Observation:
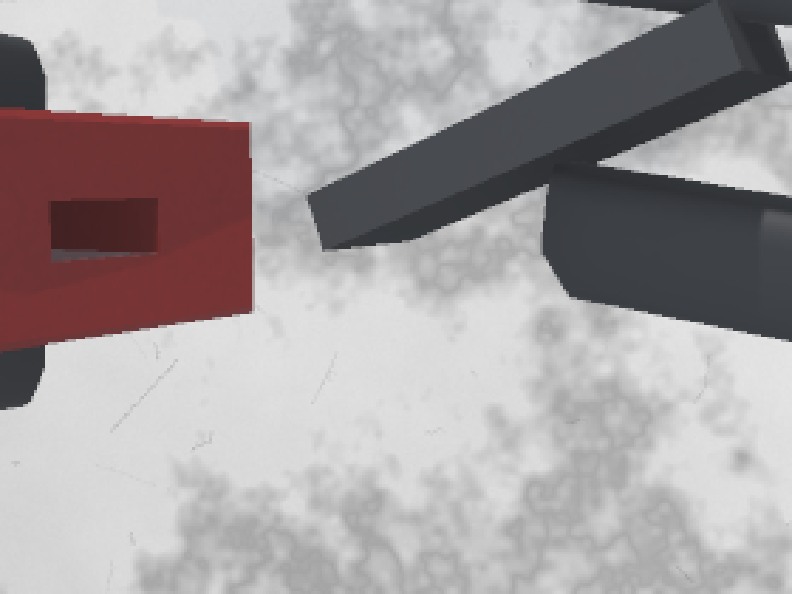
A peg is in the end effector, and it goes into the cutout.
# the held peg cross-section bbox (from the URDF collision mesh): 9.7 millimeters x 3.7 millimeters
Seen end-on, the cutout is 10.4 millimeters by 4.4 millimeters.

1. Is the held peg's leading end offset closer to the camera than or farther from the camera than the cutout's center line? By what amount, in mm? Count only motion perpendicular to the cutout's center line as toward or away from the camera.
2.3 mm farther
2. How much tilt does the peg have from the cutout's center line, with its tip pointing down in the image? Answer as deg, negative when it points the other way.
20
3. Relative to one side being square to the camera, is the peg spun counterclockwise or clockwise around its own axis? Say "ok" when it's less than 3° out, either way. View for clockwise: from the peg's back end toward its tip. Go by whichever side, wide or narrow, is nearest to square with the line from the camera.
clockwise
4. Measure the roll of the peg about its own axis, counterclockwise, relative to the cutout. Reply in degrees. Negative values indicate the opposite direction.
1
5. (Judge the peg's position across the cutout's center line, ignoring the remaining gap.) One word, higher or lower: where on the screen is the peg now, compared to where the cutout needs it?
higher
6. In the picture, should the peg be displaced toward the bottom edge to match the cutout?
Yes
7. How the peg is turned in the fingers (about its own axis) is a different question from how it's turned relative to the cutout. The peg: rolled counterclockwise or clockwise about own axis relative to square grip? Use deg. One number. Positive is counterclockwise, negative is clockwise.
-17
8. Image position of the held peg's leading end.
(360, 219)
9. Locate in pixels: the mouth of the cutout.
(107, 228)
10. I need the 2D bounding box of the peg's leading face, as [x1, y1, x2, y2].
[306, 191, 409, 251]
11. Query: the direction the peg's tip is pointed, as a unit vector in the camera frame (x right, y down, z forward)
[-0.78, 0.32, 0.54]
